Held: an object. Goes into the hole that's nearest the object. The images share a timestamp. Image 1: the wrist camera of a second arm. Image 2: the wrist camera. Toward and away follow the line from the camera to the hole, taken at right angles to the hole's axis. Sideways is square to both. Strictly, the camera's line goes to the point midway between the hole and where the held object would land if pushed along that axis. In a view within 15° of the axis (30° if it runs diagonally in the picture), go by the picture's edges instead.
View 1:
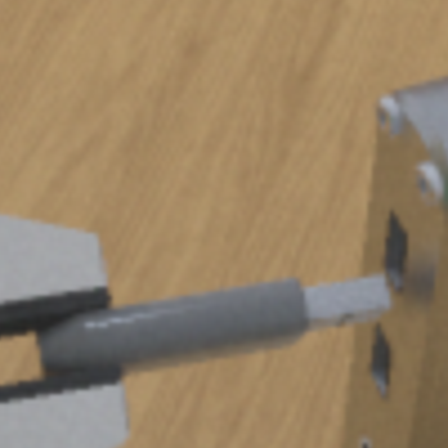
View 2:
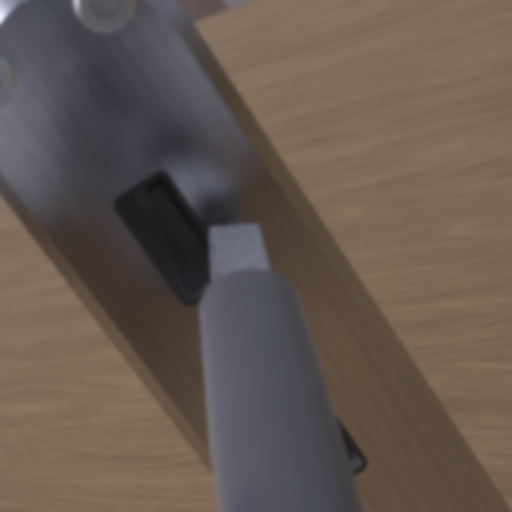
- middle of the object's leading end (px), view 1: [380, 297]
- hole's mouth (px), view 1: [395, 253]
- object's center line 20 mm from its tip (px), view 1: [238, 321]
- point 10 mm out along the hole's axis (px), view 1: [328, 273]
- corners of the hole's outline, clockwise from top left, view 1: [392, 212], [406, 237], [399, 293], [385, 267]
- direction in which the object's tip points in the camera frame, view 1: [0.97, -0.13, 0.18]
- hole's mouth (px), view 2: [175, 239]
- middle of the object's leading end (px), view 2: [236, 282]
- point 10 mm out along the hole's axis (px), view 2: [196, 293]
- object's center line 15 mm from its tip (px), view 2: [258, 397]
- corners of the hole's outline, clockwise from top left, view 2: [118, 203], [161, 174], [231, 274], [189, 302]
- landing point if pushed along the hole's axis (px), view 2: [229, 266]
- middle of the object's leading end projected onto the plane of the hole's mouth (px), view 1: [400, 291]
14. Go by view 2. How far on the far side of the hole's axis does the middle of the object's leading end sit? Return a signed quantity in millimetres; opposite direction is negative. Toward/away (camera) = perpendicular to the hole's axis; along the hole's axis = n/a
4.7
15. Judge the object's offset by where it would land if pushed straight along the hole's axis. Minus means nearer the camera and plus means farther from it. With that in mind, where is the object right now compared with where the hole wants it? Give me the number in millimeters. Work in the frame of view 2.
+4.7 mm
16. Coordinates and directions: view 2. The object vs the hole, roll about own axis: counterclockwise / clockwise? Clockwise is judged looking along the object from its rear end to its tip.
clockwise
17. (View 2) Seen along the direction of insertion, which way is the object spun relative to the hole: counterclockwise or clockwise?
It's spun clockwise.
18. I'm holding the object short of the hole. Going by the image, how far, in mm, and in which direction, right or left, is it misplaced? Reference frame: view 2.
3.5 mm, right
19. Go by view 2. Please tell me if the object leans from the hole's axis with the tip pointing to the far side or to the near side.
near side
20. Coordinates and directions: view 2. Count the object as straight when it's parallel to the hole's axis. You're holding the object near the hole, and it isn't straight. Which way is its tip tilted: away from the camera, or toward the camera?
toward
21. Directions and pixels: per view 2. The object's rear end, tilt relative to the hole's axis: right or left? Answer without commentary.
left
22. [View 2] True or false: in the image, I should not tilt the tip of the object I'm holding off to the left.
False
